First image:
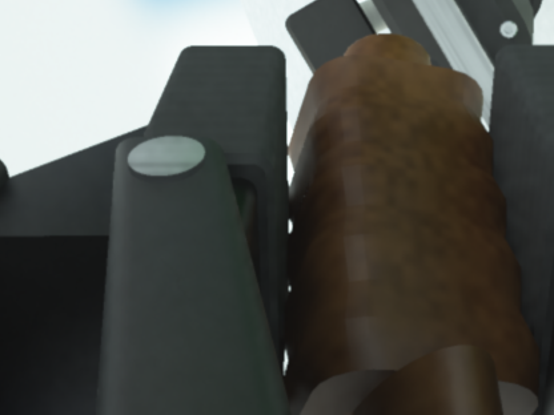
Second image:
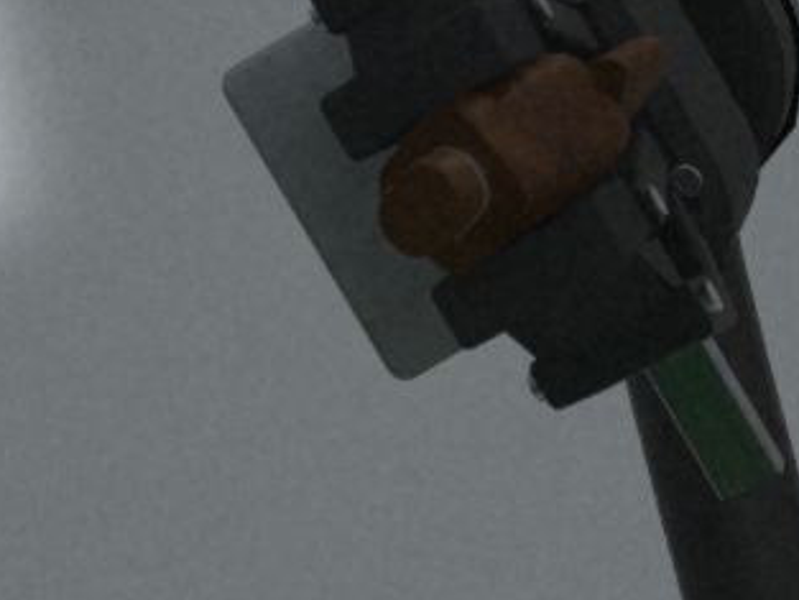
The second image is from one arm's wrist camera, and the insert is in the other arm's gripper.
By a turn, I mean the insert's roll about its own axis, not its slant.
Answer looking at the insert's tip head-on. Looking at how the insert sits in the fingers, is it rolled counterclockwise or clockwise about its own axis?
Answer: counterclockwise
